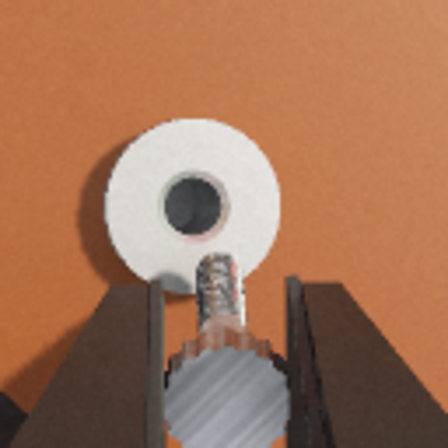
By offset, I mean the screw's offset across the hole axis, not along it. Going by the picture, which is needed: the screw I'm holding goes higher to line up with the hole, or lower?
higher

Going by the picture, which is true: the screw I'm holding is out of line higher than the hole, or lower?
lower

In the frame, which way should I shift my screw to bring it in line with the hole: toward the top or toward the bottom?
top

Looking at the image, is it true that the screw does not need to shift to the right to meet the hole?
Yes

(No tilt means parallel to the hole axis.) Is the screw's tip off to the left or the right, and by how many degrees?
The right, 7°

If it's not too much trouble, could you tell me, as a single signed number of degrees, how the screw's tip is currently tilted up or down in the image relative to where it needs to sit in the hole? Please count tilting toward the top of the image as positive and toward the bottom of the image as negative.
+20°

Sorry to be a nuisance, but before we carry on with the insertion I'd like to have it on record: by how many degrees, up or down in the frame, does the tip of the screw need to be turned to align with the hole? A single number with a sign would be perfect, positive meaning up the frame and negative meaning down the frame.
-20°
